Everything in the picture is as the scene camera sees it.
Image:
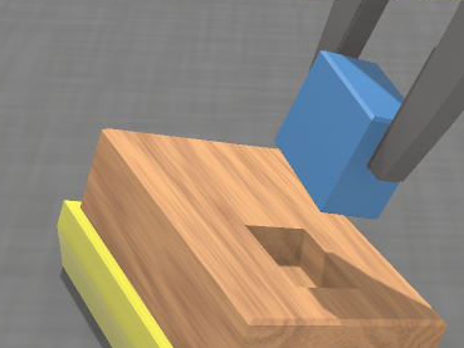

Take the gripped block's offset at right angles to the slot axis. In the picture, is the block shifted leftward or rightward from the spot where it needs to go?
It's shifted leftward.
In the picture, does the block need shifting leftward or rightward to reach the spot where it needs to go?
It needs shifting rightward.
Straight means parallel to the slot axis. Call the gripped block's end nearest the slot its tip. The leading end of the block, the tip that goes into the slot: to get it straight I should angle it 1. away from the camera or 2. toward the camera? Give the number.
2
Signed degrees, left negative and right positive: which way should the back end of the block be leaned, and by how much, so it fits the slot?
-7.5°
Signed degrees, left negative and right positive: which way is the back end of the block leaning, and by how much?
+7.5°
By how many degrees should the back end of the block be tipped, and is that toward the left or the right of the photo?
7.5°, toward the left.
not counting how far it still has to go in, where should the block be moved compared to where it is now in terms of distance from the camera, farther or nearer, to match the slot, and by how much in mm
farther, 1.8 mm
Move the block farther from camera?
Yes
